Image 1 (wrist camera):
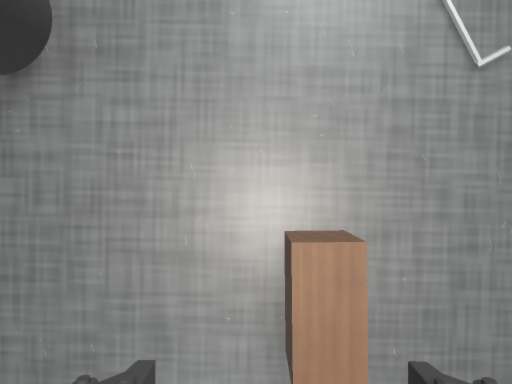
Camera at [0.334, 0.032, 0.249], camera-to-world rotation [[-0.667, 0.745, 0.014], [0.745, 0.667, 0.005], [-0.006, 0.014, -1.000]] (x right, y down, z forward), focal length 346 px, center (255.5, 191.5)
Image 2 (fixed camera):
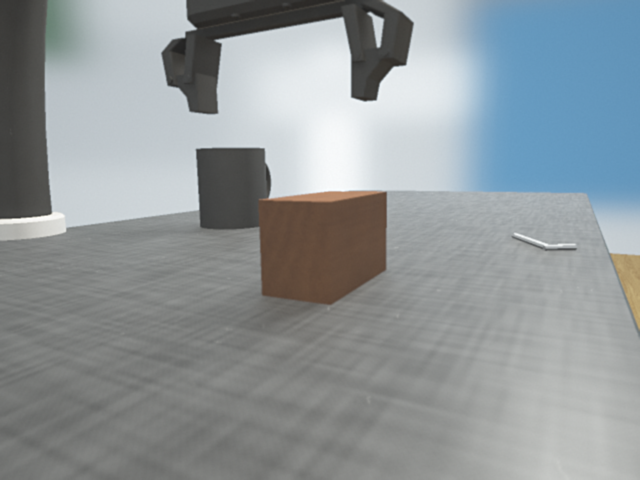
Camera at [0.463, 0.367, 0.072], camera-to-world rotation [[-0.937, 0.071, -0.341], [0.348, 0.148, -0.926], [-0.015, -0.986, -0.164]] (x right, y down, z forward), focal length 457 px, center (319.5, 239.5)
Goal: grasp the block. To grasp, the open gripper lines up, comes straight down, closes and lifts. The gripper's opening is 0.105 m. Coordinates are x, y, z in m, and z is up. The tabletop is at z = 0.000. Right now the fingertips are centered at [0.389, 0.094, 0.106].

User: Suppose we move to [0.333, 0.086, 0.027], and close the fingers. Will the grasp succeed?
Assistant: Yes

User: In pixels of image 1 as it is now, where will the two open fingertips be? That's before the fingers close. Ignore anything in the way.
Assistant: [239, 242] and [403, 242]
